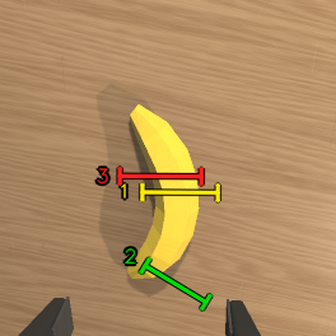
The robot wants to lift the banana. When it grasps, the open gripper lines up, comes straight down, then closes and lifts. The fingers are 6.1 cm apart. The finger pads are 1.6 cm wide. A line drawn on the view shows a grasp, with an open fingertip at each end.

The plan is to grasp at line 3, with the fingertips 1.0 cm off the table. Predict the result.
It's held firmly, and lifts cleanly.
